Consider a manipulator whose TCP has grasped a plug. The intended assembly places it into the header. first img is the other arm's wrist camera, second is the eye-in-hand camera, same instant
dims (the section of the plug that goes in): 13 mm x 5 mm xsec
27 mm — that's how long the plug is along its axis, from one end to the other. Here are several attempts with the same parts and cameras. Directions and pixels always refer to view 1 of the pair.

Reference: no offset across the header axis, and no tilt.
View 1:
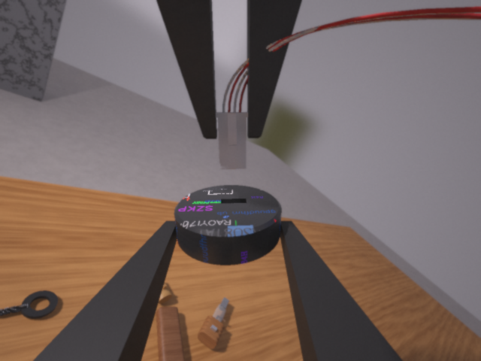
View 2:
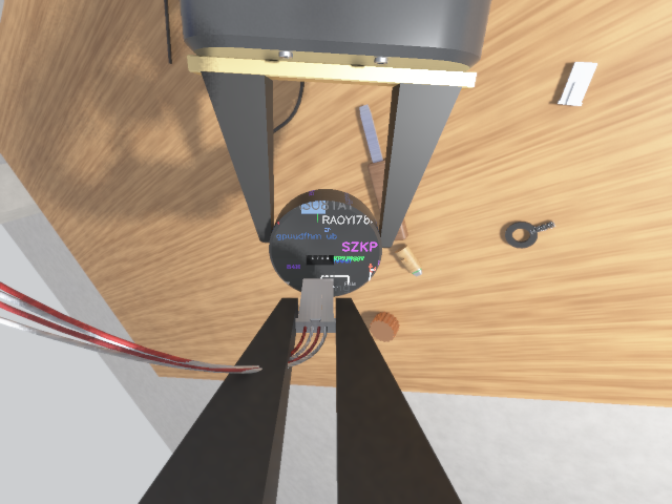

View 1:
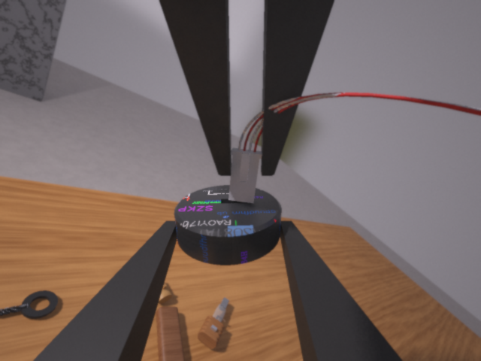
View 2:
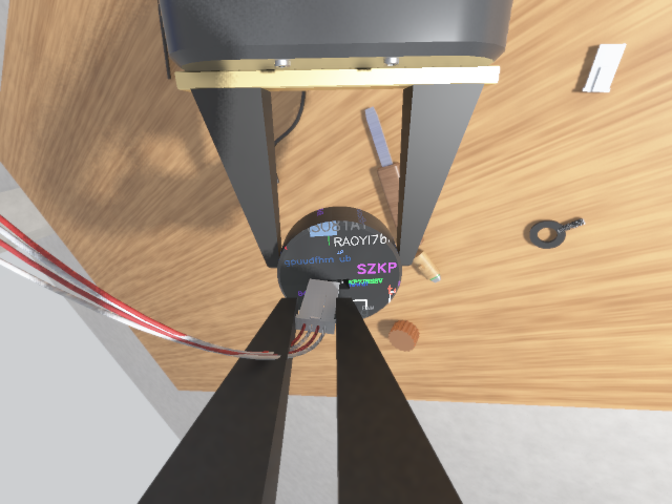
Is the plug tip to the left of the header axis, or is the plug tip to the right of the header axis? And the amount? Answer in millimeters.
4.1 mm right

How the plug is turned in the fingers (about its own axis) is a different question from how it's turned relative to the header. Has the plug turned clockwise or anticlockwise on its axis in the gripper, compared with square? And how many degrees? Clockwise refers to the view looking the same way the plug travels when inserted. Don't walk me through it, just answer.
5 deg clockwise

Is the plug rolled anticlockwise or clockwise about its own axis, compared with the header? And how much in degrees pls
8 deg clockwise
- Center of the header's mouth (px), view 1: (233,200)
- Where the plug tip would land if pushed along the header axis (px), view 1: (241,201)
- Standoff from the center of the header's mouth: 0.9 mm
